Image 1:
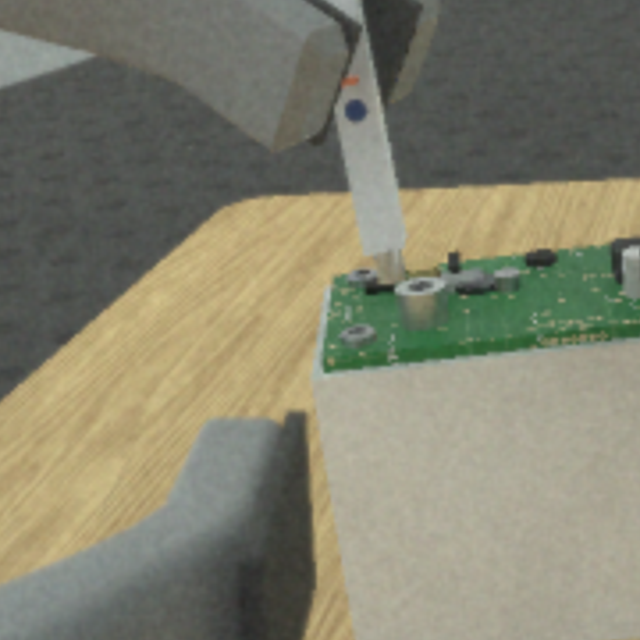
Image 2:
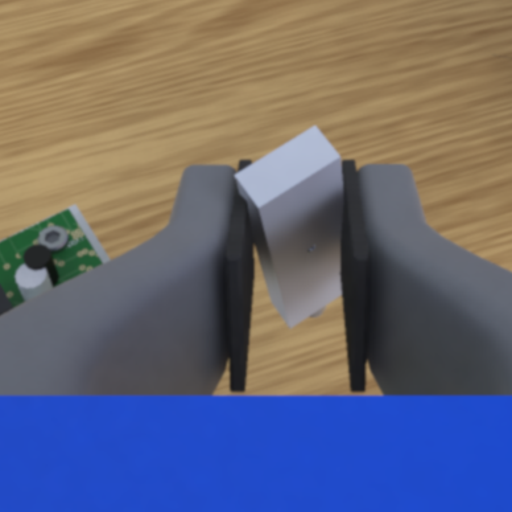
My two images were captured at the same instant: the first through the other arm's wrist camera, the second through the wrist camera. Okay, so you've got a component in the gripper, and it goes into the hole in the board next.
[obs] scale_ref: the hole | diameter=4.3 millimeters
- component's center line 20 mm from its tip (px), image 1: (362,127)
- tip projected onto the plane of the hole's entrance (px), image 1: (405,367)
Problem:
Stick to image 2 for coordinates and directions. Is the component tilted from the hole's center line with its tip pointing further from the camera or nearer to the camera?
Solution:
further
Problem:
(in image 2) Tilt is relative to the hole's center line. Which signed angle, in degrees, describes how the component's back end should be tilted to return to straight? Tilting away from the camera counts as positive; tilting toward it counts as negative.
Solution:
+7°
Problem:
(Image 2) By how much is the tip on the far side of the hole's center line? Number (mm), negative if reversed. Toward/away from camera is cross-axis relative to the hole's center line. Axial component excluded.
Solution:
+11.3
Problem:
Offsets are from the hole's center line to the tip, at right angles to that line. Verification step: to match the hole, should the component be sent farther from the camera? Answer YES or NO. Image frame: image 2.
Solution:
NO
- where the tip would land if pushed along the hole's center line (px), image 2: (311,343)
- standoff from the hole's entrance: 12.3 mm
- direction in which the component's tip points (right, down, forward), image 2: [0.09, 0.46, 0.88]
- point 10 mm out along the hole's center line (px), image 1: (412,223)
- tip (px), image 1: (393,281)
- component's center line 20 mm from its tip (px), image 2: (303,253)
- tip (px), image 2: (313,306)
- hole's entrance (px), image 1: (420,286)
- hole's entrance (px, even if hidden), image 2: (132,432)
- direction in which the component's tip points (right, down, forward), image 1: [0.18, 0.94, 0.30]
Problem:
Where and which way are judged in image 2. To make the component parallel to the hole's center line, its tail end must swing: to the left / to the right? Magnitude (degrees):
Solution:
right, 7°
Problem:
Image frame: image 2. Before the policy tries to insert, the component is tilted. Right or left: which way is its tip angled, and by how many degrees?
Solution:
Right, 7 degrees
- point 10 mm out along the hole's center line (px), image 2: (123,406)
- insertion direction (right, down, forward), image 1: [0.11, 0.89, 0.44]
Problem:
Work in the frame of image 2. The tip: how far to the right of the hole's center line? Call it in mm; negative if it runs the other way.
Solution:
+30.0
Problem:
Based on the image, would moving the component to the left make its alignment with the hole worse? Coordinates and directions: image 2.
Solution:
No
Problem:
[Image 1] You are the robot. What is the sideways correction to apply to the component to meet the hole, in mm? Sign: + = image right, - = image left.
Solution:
+3.7 mm
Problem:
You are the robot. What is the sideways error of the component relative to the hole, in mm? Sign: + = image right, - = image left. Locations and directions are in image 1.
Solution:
-3.7 mm
